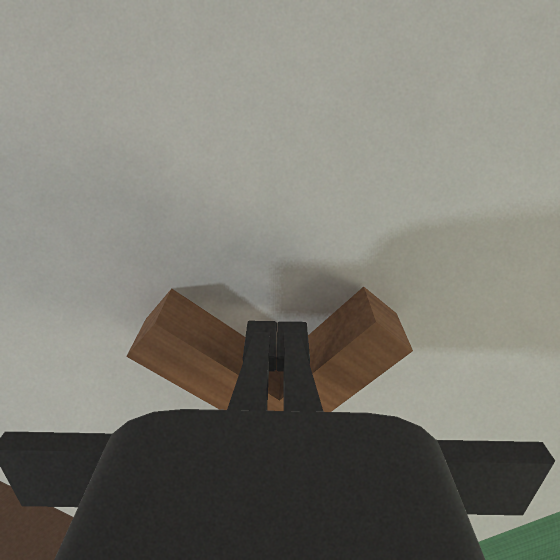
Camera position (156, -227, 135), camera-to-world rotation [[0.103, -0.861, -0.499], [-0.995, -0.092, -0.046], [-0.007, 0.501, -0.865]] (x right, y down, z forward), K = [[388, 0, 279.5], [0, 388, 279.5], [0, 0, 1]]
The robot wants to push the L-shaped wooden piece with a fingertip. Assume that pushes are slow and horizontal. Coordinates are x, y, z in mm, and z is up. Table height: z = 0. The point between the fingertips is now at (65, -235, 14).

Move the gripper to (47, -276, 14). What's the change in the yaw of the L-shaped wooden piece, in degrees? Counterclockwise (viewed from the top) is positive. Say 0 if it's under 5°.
-32

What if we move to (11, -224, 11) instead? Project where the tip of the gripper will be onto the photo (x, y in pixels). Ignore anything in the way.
(243, 415)
